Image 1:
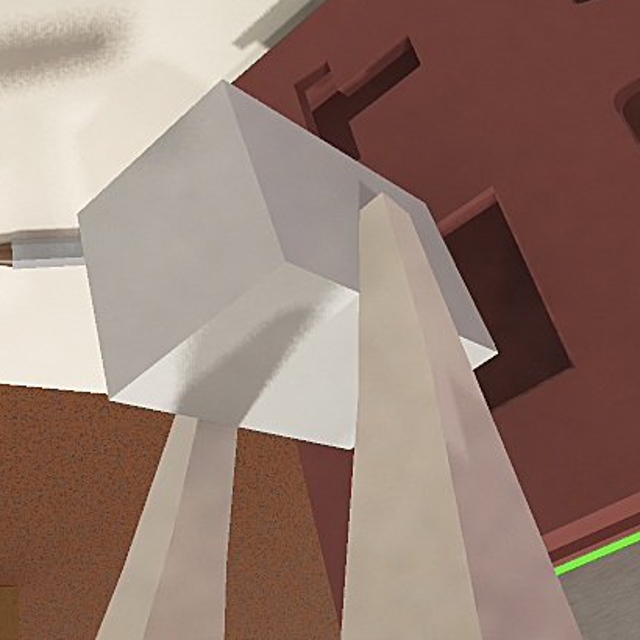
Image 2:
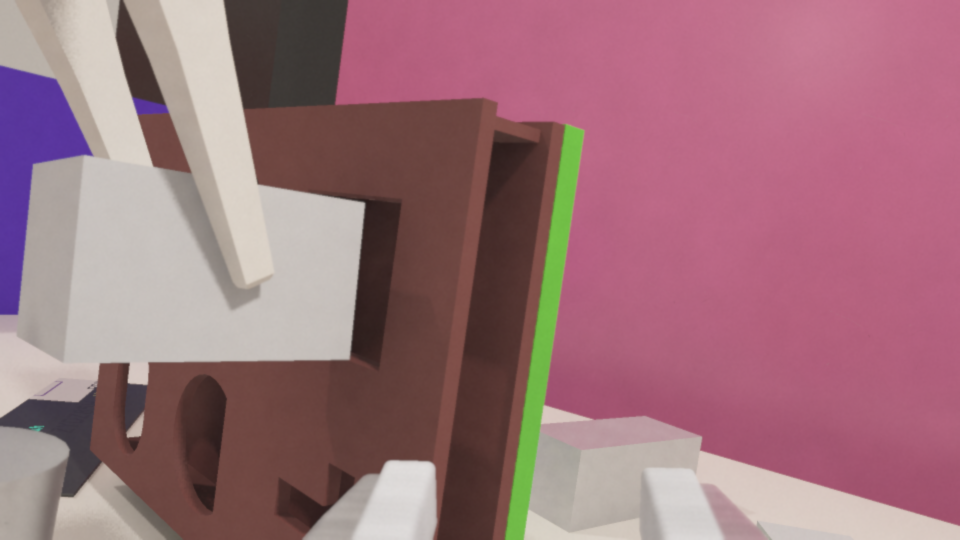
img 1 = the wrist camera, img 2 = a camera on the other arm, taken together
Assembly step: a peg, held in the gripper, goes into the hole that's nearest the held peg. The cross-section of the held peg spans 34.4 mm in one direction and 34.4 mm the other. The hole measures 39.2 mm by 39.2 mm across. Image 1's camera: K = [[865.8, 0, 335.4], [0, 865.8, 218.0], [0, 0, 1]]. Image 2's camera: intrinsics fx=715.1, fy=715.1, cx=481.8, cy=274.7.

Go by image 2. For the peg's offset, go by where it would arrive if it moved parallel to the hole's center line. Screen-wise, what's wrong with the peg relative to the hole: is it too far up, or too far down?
It's too far down on the screen.
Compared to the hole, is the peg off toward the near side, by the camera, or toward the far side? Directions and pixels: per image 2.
Toward the near side, 5.9 mm.
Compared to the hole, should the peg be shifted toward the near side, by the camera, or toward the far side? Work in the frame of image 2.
Toward the far side, 5.9 mm.
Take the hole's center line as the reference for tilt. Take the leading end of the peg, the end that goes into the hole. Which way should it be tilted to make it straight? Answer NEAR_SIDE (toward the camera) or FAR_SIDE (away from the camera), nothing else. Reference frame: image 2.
FAR_SIDE
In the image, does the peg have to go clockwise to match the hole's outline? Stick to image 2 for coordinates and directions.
Yes.
